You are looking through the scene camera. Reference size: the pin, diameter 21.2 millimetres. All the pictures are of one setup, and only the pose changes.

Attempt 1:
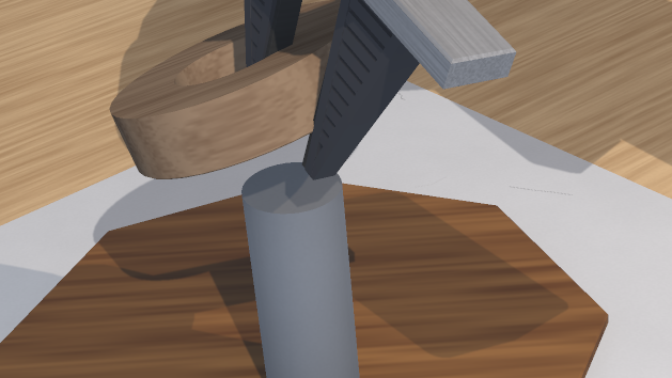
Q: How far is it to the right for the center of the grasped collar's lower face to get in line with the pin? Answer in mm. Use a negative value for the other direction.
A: 5

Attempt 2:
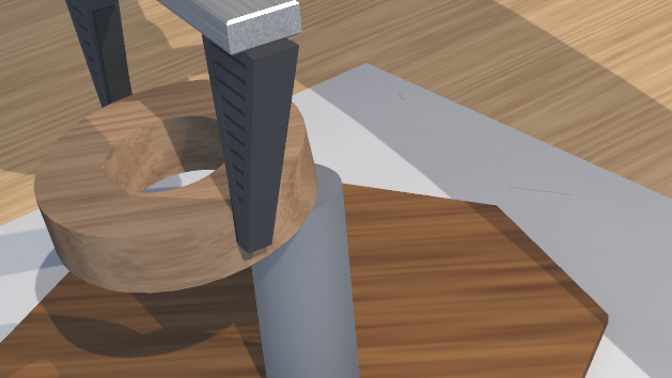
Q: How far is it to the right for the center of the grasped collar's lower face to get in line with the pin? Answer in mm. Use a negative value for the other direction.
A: 22

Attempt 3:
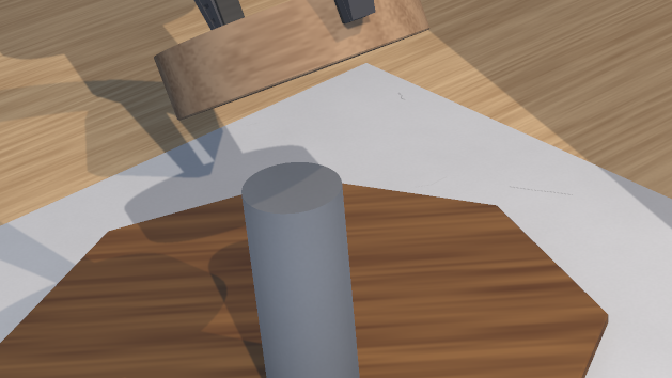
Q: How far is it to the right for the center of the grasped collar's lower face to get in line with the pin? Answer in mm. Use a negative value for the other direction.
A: -5

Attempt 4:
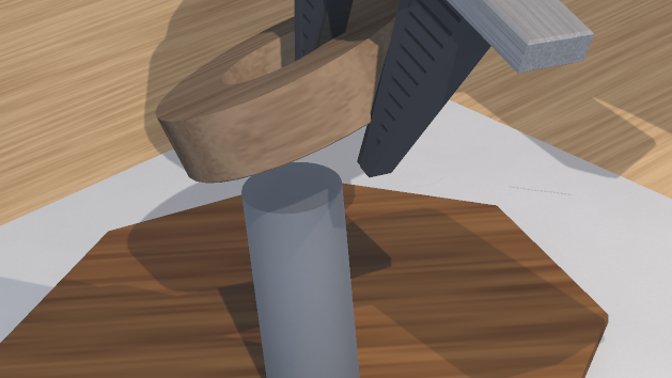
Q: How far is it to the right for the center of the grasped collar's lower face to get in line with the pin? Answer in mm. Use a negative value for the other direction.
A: -6

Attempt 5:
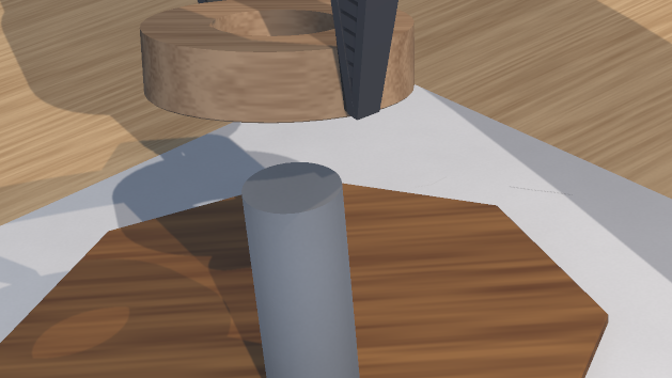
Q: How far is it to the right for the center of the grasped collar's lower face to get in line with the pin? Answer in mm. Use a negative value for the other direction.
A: 0

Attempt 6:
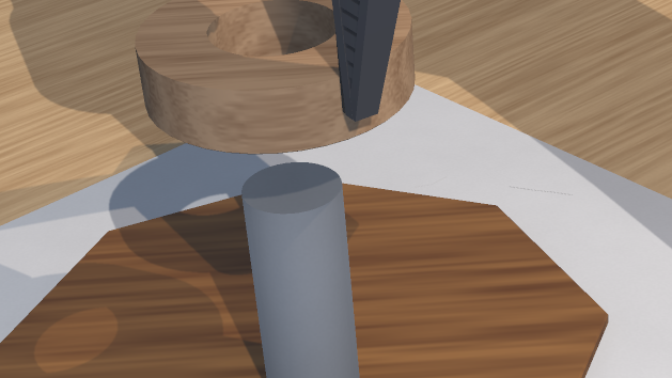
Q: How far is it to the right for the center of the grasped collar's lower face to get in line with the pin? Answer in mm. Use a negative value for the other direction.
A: 0

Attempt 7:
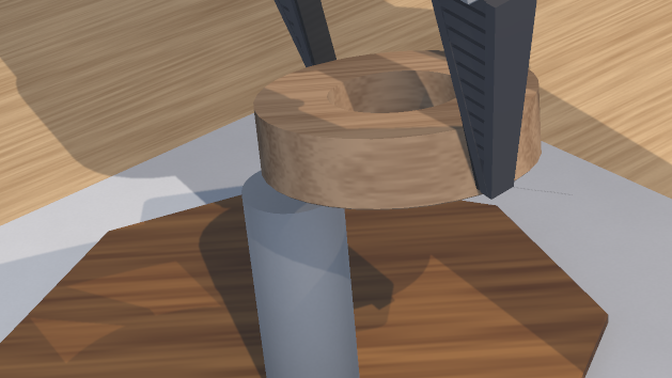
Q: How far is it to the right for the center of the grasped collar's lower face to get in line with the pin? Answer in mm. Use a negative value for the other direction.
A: -23

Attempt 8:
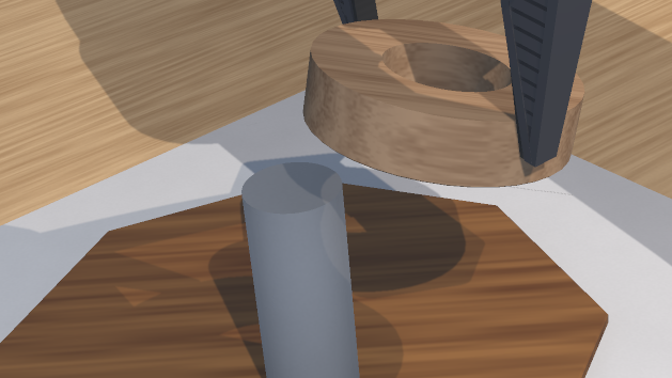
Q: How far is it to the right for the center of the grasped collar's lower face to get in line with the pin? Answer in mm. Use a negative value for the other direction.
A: -31
